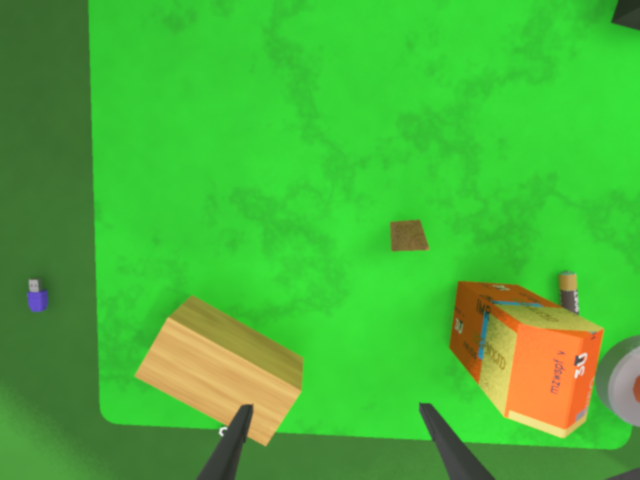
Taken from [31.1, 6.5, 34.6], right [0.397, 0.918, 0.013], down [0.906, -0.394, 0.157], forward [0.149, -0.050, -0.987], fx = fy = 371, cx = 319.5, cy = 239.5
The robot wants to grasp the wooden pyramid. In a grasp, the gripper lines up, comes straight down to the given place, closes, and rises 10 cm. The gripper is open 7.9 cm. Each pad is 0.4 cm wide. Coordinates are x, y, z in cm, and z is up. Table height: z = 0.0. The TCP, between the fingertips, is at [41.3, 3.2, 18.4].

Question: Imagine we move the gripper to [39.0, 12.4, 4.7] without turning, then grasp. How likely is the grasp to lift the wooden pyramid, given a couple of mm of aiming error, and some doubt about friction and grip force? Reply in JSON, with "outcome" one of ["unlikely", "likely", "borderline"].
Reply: {"outcome": "likely"}

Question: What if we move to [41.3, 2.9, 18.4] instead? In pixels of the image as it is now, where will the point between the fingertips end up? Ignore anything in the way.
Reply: [331, 409]

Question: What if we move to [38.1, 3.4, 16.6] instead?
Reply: [314, 331]

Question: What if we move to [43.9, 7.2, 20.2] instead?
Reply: [446, 448]

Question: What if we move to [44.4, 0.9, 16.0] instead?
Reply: [317, 443]

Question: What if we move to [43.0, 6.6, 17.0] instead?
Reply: [407, 394]

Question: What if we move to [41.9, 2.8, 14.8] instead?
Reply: [330, 381]

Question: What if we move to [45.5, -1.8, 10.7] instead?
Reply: [287, 418]

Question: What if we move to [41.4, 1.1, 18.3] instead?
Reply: [296, 424]
